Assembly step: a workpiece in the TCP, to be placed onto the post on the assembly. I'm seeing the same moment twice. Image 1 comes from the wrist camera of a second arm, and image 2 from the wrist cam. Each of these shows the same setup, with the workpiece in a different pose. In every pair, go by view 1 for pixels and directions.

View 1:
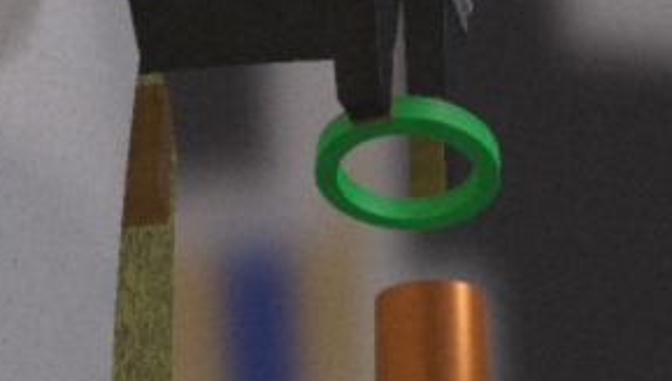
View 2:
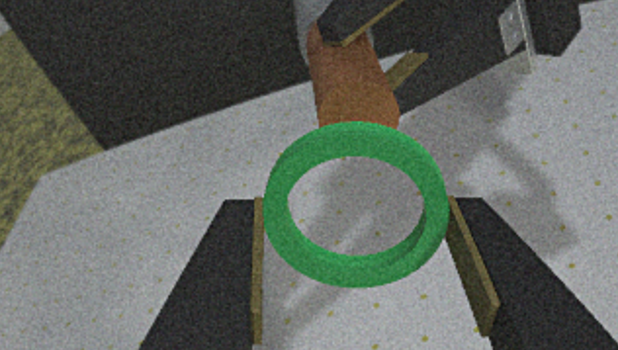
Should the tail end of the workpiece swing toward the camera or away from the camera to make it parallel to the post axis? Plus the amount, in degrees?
Toward, 7.1°
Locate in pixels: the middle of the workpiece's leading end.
[407, 179]
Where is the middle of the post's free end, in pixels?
[430, 301]

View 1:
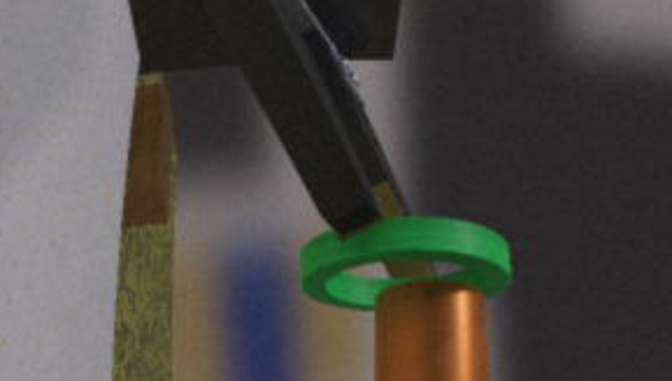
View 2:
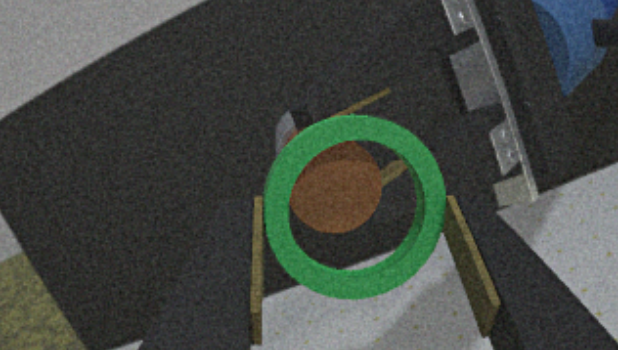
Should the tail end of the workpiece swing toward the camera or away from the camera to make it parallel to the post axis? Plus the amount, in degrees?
Away, 5.7°
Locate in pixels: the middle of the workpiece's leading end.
[405, 286]
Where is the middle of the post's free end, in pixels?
[430, 301]

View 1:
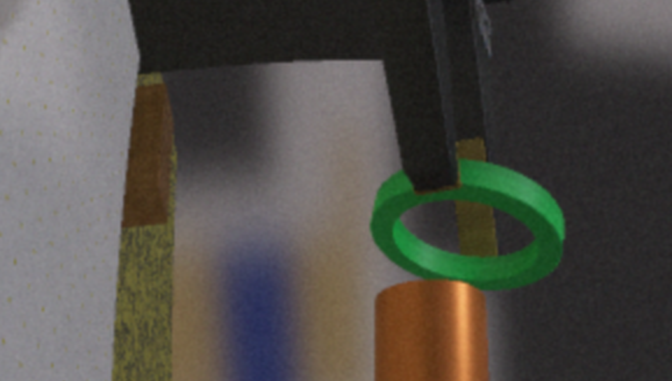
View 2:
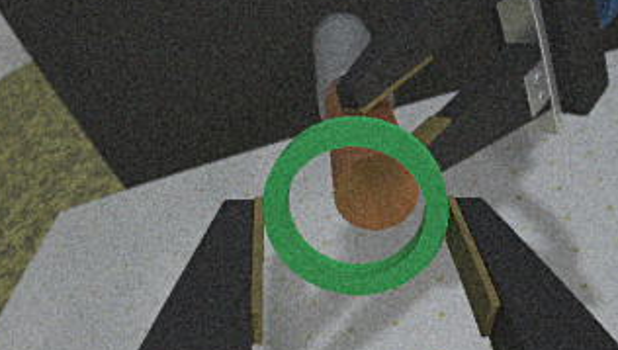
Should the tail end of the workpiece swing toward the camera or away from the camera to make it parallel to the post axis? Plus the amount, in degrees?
Toward, 6.7°
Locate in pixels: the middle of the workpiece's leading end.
[465, 243]
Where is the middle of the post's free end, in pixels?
[430, 301]

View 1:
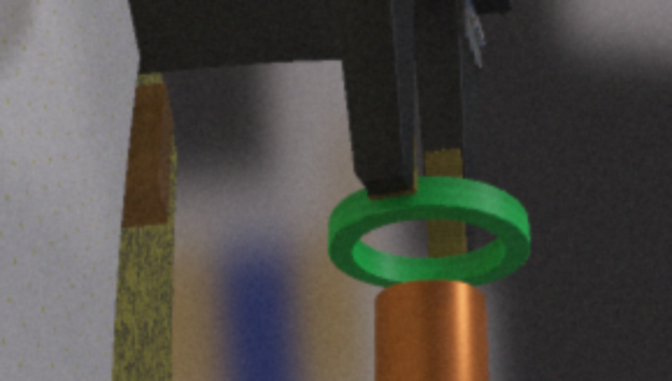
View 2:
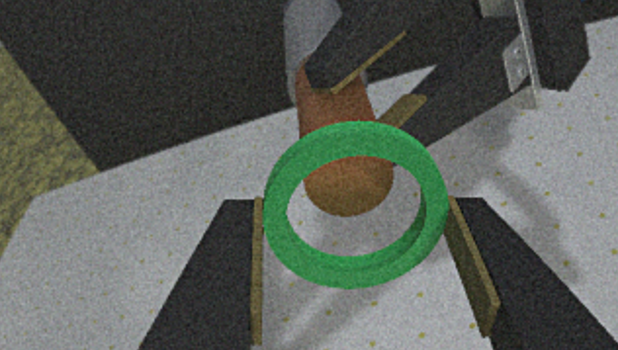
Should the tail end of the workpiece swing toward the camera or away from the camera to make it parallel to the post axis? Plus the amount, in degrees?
0.0°
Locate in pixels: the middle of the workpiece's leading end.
[429, 254]
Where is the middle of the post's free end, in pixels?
[430, 301]

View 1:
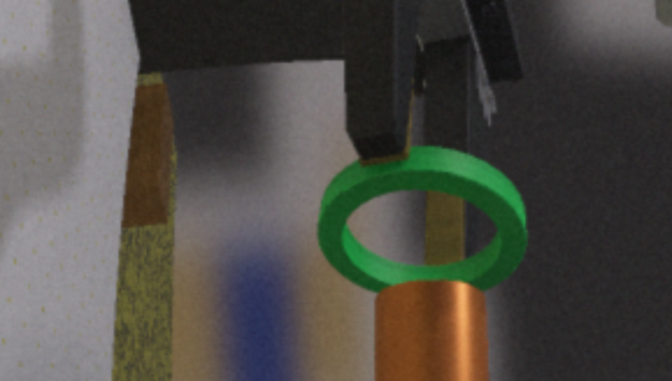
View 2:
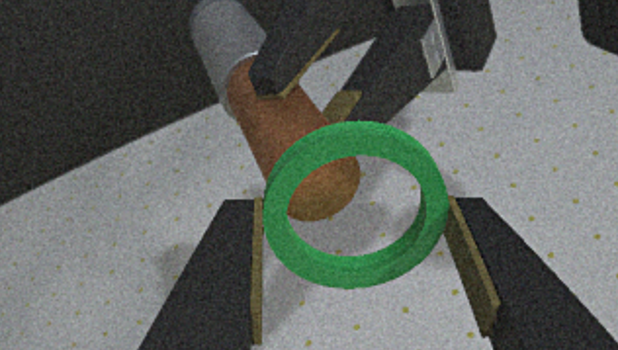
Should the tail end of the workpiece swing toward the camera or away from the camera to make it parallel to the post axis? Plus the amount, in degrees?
Toward, 13.4°
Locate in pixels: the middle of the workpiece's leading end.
[421, 243]
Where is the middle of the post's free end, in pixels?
[430, 301]
